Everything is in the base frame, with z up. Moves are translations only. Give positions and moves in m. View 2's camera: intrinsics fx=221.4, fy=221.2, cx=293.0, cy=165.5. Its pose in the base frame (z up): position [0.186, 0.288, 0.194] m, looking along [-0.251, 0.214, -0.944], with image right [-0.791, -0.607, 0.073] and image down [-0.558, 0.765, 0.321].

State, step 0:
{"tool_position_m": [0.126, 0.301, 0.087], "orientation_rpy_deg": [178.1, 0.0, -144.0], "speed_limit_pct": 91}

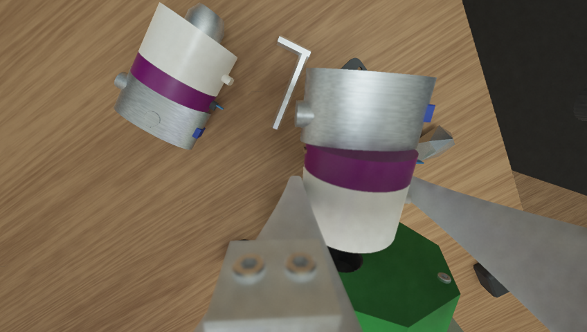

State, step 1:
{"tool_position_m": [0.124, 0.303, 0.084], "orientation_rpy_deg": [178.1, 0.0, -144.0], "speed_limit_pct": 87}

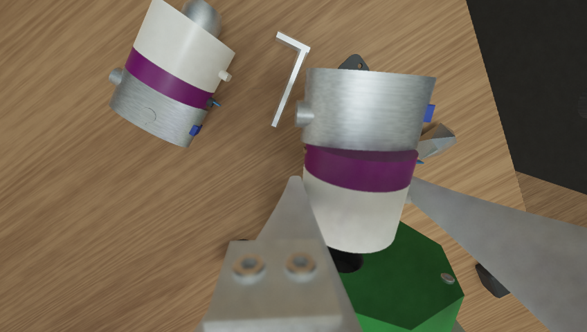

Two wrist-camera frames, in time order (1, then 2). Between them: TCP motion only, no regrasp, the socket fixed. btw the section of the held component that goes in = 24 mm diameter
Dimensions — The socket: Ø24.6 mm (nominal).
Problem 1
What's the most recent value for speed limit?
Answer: 87%

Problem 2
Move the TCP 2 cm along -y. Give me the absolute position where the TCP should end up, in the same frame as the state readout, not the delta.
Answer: [0.124, 0.283, 0.084]
